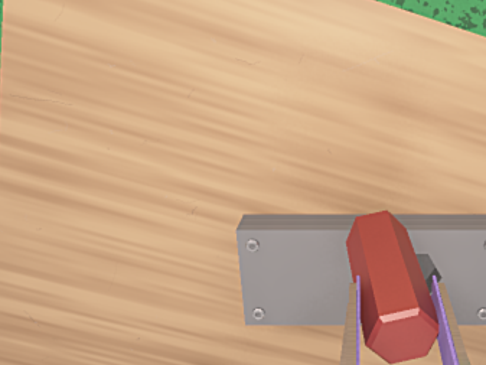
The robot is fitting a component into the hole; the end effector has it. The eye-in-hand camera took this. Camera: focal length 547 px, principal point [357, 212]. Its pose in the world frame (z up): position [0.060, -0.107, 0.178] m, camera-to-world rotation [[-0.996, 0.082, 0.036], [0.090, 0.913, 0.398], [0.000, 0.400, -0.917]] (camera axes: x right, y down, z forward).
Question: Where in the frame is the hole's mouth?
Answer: [411, 277]
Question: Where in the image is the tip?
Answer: [375, 233]
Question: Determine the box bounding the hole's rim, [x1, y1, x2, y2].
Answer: [382, 254, 440, 300]
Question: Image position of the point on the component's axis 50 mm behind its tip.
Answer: [404, 339]
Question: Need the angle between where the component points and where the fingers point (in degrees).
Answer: 11 deg
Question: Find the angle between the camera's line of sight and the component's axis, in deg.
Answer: 36 deg
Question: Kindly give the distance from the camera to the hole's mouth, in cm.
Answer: 19.9 cm
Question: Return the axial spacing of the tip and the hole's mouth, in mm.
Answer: 2.0 mm
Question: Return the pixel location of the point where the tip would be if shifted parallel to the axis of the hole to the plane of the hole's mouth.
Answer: [375, 230]
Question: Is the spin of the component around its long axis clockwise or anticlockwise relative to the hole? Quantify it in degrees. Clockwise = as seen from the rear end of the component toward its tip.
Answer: Anticlockwise, 11 deg
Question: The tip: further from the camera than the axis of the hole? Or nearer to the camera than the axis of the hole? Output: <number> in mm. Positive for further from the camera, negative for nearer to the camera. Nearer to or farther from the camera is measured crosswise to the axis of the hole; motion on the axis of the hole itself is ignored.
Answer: -20.2
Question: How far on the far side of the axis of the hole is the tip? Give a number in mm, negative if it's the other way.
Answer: -20.2
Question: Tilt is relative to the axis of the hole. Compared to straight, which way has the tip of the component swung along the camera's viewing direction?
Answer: Toward the camera
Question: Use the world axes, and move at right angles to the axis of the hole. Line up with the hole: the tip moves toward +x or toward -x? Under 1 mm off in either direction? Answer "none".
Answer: -x
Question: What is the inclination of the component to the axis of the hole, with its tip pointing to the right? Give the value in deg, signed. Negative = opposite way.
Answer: -6
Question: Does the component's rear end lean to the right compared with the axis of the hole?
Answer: Yes
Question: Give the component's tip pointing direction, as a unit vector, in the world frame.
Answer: [0.11, -0.16, -0.98]
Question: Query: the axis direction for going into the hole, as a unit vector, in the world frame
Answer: [0.00, 0.00, -1.00]
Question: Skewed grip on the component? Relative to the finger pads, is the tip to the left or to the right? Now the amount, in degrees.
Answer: Left, 7 deg
